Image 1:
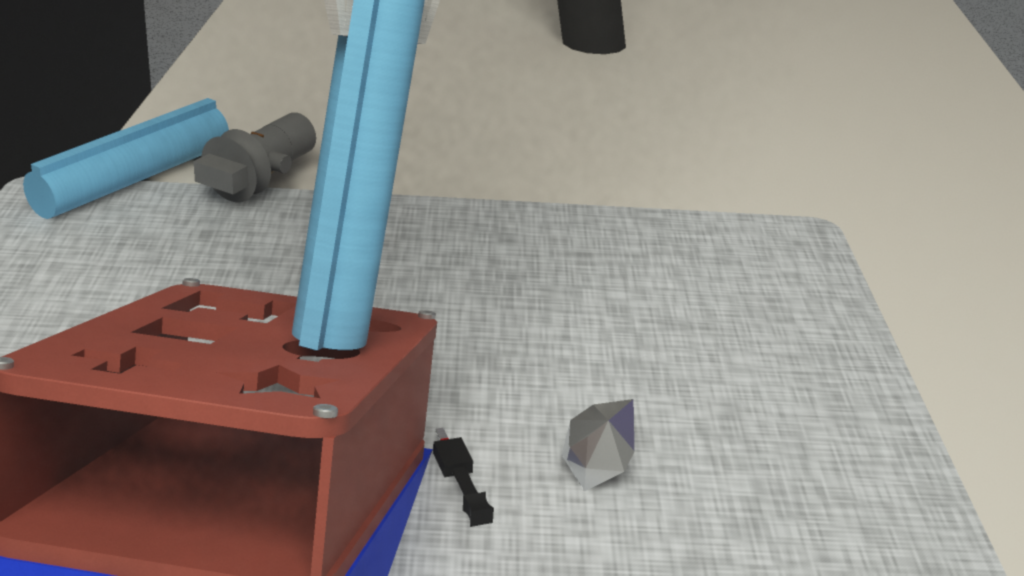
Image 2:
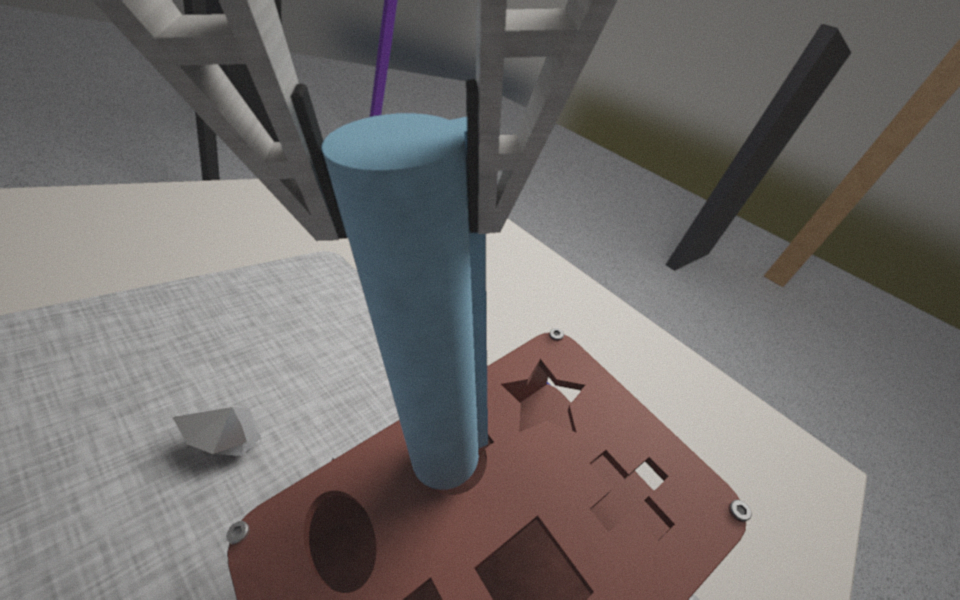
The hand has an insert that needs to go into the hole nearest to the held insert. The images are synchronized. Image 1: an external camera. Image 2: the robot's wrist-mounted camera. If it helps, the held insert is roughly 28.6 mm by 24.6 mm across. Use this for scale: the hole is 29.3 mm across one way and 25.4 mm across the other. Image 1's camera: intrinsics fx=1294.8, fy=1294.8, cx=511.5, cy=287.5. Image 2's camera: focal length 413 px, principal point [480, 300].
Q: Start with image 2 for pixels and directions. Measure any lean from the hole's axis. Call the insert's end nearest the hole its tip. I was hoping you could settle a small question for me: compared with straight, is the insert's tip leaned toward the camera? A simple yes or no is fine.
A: Yes

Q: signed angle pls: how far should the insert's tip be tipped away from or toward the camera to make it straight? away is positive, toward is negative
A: +5°

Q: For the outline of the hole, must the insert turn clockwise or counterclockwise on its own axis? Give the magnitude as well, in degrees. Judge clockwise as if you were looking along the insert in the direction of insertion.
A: counterclockwise, 9°

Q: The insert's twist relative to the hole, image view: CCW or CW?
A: CW

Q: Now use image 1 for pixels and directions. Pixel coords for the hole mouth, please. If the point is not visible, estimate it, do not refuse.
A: [321, 349]

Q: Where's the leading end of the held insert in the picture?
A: [329, 337]

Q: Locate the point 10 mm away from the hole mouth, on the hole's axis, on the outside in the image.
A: [324, 319]

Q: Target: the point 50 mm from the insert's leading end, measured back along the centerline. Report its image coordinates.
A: [353, 189]

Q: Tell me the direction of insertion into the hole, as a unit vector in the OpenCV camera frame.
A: [-0.11, 0.98, 0.18]

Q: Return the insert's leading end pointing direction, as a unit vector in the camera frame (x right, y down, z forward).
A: [-0.19, 0.96, 0.22]

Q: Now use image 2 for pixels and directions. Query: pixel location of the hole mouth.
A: [453, 459]

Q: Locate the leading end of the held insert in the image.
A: [445, 455]

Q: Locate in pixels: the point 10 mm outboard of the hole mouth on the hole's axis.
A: [452, 448]

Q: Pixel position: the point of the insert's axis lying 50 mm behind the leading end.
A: [432, 373]

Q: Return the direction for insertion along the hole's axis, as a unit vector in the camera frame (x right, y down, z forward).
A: [0.00, 0.67, 0.74]

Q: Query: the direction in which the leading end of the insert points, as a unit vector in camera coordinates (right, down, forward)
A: [0.02, 0.73, 0.68]

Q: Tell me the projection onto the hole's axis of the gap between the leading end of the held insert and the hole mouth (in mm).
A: 4 mm

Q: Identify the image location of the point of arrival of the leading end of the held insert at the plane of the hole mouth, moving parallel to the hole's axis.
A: [445, 459]

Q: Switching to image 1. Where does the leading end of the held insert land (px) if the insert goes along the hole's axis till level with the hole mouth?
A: [328, 348]

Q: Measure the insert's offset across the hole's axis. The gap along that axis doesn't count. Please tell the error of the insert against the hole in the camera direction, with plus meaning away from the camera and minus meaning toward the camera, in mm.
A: +2 mm

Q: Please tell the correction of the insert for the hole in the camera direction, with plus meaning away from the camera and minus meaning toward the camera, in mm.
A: -2 mm

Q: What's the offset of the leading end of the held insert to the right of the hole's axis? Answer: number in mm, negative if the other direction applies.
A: 2

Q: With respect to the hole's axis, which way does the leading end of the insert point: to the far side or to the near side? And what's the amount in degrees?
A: far side, 3°

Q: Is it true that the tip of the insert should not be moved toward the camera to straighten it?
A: No
